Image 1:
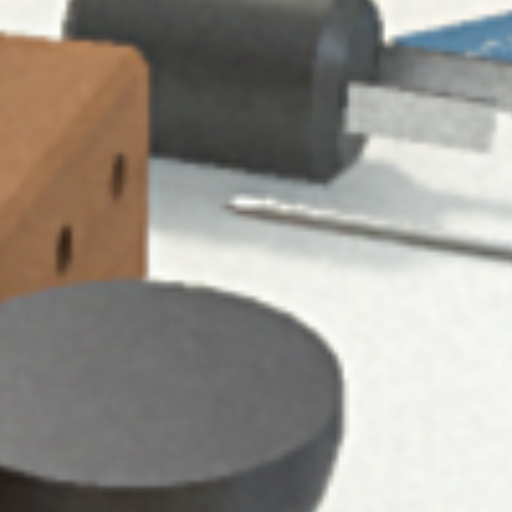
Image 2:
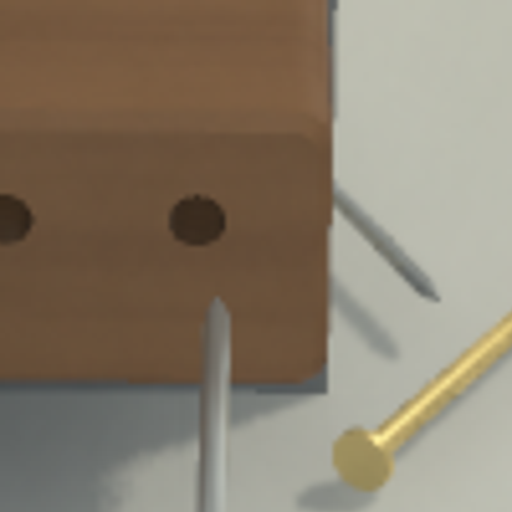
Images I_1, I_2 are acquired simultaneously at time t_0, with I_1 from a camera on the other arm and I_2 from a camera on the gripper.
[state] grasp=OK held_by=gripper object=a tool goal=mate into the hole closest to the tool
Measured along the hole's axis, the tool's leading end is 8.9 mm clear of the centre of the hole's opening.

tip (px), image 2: [217, 298]
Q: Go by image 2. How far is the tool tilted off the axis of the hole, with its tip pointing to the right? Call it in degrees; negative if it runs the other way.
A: -0.1
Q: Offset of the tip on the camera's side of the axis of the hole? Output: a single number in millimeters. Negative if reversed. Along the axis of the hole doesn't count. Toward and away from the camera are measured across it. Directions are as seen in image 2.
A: -2.1
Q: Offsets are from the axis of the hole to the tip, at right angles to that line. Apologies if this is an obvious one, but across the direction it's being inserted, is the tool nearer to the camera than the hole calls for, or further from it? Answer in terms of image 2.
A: further
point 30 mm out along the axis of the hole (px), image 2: [188, 413]
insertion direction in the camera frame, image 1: [-0.97, -0.15, 0.19]
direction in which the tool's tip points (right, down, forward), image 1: [-0.97, -0.18, 0.17]
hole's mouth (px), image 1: [118, 177]
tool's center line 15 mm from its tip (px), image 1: [381, 231]
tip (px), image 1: [219, 203]
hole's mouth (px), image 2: [196, 221]
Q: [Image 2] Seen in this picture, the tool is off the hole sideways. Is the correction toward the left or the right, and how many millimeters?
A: Toward the left, 1.9 mm
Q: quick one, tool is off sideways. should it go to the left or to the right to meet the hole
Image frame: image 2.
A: to the left
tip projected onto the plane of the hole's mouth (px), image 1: [124, 191]
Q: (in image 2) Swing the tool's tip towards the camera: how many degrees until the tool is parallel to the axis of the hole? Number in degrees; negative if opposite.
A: -2.4
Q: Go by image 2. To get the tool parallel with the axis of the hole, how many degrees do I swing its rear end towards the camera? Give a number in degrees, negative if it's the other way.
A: 2.4
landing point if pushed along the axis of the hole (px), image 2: [219, 245]
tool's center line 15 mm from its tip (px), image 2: [214, 403]
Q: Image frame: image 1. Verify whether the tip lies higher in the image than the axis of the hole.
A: no
